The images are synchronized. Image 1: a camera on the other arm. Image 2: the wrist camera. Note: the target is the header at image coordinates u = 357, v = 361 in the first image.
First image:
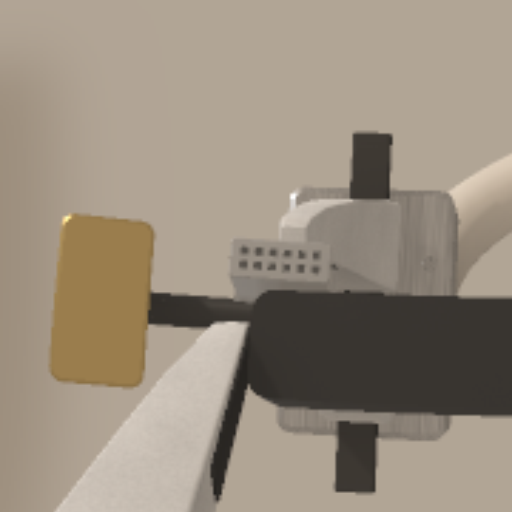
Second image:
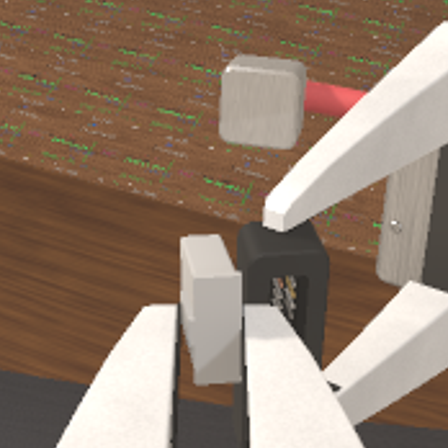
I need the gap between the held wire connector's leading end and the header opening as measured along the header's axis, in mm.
12.8 mm
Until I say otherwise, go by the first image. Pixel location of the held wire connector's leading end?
(279, 260)
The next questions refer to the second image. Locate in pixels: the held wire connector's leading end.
(201, 281)
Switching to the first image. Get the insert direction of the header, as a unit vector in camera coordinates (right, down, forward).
[-0.04, -0.36, -0.93]
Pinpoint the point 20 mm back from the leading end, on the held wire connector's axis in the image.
(284, 281)
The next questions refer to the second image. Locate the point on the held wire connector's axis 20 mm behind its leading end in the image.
(215, 322)
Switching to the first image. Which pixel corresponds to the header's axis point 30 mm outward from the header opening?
(372, 380)
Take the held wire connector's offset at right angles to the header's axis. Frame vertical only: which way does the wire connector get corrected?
Toward the bottom
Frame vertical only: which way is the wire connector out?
Toward the top
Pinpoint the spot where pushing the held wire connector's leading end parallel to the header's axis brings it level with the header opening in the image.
(268, 244)
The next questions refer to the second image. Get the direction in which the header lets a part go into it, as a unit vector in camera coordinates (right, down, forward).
[-0.13, -0.37, 0.92]
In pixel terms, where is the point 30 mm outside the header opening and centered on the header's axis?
(315, 393)
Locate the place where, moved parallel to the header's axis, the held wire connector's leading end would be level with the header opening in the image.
(194, 251)
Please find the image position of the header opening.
(287, 315)
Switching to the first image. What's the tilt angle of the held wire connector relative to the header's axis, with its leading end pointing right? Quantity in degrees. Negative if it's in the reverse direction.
+8
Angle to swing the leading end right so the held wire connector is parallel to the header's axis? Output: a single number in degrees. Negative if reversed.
-8
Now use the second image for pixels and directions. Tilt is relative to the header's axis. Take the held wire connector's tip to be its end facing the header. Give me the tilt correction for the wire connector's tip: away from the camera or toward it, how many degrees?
Toward the camera, 7°
